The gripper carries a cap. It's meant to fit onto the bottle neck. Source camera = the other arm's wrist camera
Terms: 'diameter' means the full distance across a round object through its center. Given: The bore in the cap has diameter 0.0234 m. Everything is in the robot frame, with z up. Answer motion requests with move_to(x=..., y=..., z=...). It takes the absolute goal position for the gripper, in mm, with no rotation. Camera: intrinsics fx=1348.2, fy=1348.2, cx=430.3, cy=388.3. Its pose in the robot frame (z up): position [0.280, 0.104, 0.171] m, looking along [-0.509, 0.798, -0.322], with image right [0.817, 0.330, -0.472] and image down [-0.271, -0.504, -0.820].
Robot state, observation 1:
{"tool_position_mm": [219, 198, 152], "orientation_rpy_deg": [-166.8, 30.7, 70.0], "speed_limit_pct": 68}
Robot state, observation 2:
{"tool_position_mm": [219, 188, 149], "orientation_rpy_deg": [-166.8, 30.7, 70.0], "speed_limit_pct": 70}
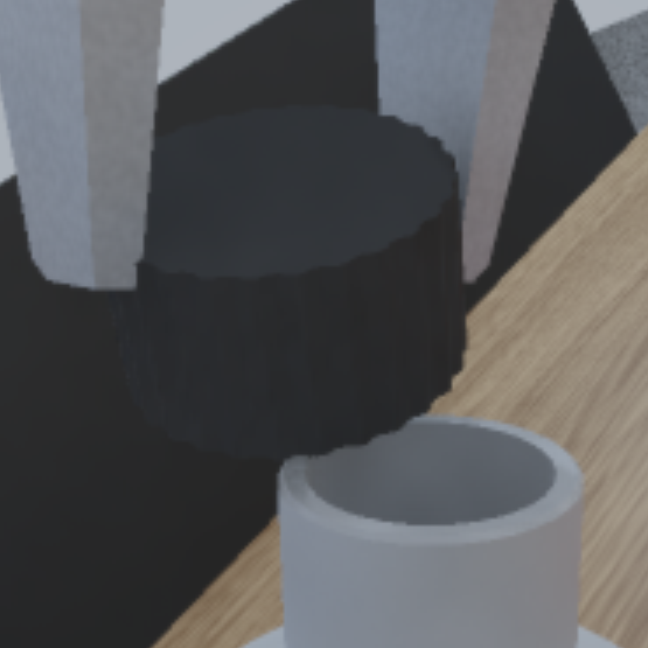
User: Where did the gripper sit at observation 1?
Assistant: [219, 198, 152]

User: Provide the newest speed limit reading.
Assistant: 70%

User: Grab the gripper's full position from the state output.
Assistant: [219, 188, 149]

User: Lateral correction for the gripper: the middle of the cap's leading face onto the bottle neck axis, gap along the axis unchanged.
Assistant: move_to(x=232, y=181, z=144)

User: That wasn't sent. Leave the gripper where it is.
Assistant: move_to(x=219, y=188, z=149)
